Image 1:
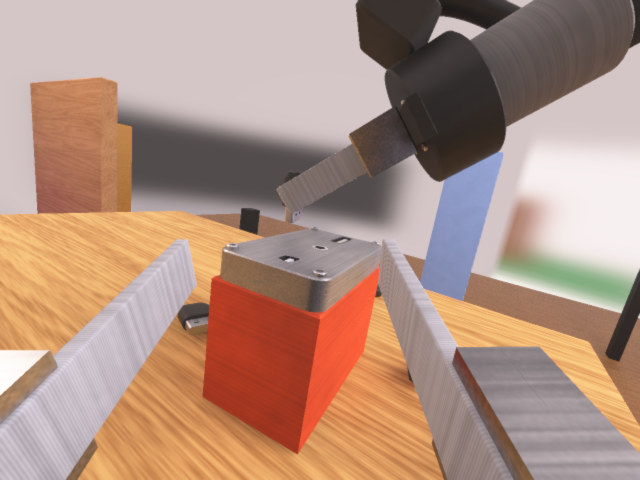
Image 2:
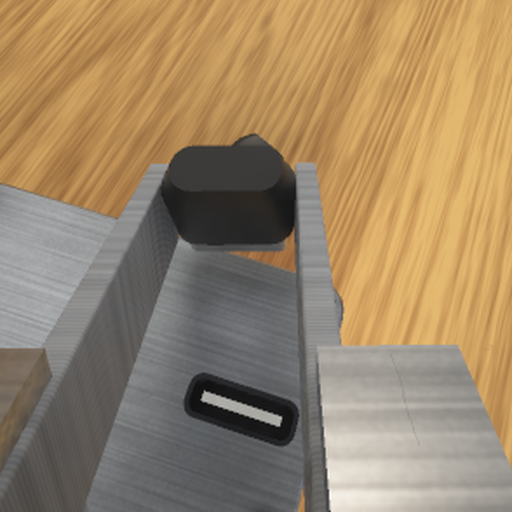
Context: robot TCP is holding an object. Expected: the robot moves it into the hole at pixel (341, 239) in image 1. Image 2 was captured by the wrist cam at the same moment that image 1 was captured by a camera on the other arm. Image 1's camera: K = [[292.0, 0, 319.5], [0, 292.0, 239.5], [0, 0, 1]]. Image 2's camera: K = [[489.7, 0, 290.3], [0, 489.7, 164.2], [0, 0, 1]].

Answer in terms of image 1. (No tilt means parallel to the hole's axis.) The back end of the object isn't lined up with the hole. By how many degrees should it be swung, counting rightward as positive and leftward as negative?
+4°
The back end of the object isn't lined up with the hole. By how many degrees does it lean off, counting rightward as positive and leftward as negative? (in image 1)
-4°
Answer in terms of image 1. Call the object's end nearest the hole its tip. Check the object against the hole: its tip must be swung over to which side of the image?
Left
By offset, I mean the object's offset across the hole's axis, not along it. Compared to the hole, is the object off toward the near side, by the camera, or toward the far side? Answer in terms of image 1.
Toward the far side, 4 mm.
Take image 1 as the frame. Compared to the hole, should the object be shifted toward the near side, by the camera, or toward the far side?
Toward the near side, 4 mm.
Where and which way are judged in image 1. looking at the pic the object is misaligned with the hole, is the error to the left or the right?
to the left
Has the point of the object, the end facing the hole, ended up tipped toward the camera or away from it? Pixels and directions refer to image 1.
Away from it
